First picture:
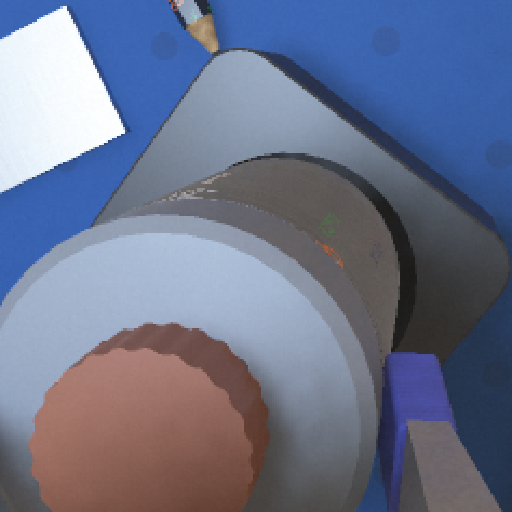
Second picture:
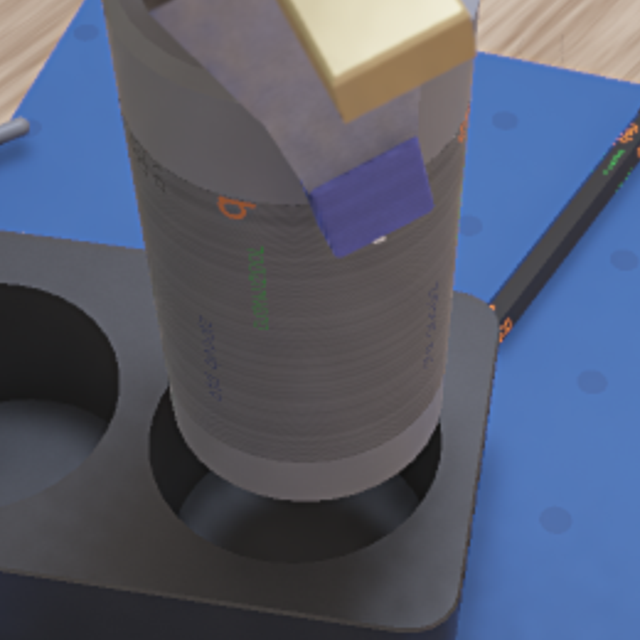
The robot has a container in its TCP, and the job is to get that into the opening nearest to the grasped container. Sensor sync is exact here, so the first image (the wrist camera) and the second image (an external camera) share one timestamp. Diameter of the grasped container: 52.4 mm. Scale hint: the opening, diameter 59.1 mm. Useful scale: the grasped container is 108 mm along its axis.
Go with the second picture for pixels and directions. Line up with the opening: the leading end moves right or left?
Left
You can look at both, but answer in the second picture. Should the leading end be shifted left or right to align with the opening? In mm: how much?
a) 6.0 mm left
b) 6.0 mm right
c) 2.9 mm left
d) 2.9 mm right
c
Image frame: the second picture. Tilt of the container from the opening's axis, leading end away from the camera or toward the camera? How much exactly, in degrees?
0.0°
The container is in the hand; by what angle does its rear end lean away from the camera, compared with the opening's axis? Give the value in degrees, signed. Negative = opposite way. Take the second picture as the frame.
0.0
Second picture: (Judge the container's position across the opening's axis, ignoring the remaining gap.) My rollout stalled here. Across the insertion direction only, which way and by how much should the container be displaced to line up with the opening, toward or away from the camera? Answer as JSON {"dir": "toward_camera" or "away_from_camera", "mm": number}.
{"dir": "toward_camera", "mm": 1.4}
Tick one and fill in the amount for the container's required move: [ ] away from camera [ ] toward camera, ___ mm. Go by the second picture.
Toward camera, 1.4 mm
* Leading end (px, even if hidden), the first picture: [279, 276]
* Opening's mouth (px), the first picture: [288, 280]
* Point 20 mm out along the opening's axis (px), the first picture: [275, 299]
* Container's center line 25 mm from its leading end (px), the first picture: [260, 301]
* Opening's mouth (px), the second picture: [295, 437]
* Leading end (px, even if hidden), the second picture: [308, 394]
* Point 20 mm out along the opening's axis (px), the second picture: [292, 375]
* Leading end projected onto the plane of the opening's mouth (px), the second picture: [309, 431]
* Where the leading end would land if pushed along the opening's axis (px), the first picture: [287, 266]
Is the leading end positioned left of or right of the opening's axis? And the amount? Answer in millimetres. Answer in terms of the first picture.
Left, 0.1 mm
